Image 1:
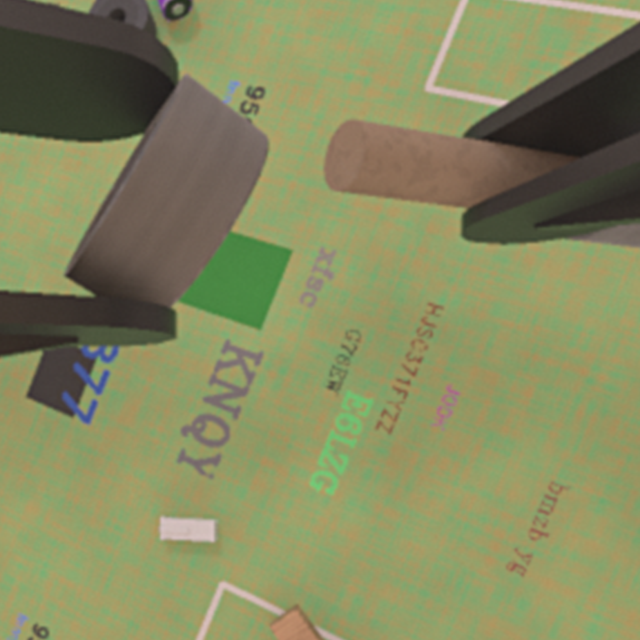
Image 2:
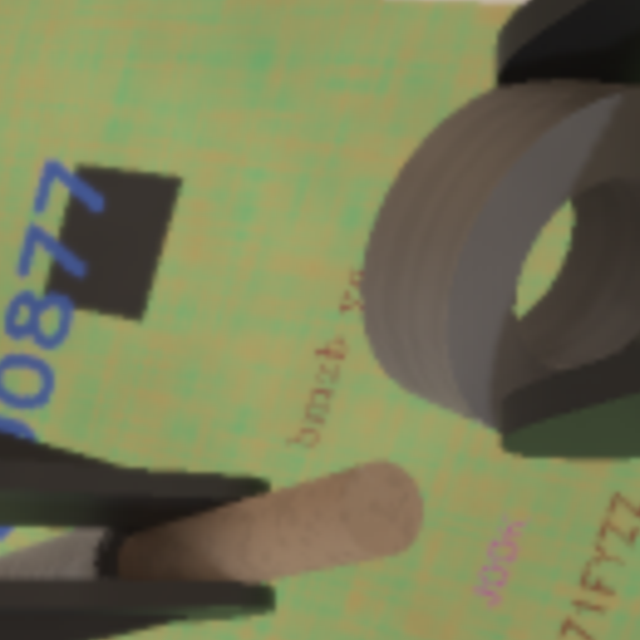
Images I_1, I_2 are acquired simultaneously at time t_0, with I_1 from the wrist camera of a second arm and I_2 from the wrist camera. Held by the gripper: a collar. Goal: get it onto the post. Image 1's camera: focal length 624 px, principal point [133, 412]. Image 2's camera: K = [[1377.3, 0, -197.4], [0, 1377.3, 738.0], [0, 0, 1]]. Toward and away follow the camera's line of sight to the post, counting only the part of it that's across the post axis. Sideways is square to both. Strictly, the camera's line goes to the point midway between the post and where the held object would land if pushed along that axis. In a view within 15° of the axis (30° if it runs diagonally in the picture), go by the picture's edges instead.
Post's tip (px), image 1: [343, 156]
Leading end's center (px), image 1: [200, 234]
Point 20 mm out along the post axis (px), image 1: [162, 129]
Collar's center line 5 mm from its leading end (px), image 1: [150, 199]
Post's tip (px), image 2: [382, 508]
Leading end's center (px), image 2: [497, 248]
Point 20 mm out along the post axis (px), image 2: [612, 451]
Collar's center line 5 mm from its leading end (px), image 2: [559, 265]
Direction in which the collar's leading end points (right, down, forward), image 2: [-0.26, -0.48, 0.84]
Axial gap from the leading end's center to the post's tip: 19.1 mm
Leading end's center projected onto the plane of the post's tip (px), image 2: [295, 342]
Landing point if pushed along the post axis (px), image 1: [389, 252]

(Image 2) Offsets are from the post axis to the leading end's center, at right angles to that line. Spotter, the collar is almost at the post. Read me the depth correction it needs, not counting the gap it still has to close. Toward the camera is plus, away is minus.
-2.9 mm

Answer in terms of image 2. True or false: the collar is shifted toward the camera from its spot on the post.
True

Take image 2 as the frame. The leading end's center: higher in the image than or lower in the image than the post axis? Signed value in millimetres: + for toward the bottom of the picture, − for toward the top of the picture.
-13.3

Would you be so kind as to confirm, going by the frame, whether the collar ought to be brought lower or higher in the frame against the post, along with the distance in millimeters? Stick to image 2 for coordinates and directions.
Lower, 13.3 mm

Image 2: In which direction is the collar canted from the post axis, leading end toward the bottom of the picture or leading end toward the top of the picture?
Up

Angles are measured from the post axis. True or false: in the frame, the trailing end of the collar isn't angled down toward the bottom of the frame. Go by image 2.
False

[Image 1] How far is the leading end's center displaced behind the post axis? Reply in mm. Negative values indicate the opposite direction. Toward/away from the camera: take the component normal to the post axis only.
-10.8
